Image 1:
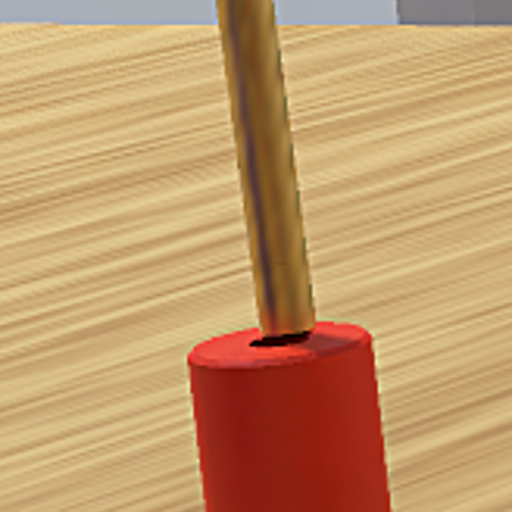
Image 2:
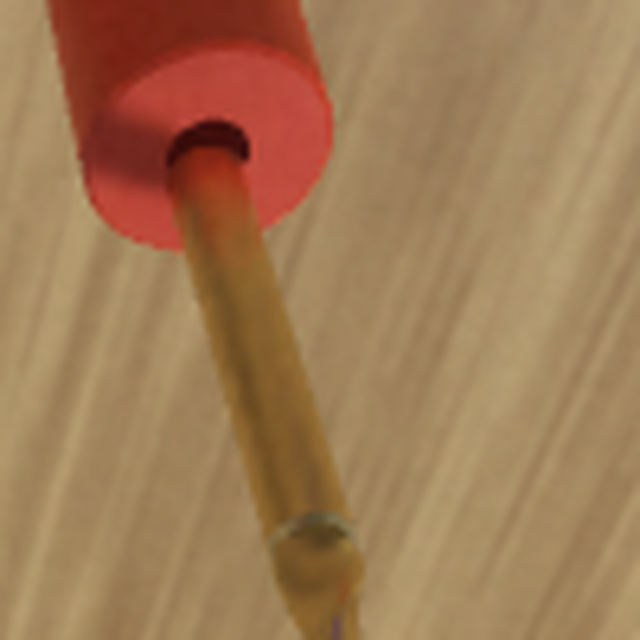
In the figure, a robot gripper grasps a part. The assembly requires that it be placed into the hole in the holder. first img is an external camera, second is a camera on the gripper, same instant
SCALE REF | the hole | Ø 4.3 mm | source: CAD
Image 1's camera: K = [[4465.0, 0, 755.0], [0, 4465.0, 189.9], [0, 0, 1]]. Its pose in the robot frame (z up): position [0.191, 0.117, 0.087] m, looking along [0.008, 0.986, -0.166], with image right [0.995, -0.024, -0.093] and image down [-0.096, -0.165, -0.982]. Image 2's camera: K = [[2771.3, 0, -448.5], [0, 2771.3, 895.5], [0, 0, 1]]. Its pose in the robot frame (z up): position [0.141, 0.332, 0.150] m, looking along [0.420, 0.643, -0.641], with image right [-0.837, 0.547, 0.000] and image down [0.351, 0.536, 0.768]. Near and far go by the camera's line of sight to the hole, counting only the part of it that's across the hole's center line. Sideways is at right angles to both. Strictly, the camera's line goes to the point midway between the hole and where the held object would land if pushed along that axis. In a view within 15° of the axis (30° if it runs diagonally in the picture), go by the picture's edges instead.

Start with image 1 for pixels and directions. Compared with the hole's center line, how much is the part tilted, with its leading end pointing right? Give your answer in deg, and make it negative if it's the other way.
1

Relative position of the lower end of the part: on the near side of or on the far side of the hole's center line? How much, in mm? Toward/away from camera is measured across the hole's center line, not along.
far side, 0.7 mm

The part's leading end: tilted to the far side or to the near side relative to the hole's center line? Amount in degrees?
near side, 1°
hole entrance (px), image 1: [279, 340]
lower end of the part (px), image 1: [289, 334]
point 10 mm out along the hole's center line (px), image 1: [263, 199]
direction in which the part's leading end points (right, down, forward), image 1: [0.12, 0.98, 0.15]
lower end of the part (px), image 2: [202, 173]
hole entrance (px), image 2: [208, 154]
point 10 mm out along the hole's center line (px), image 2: [238, 275]
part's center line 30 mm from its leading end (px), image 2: [321, 575]
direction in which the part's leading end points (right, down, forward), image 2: [-0.03, -0.77, 0.64]
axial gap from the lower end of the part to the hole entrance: 0.2 mm
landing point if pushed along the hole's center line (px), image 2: [202, 171]
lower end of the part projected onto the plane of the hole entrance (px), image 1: [289, 337]

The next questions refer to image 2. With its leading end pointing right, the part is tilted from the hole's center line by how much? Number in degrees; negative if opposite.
-1

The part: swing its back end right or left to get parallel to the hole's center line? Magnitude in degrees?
left, 1°
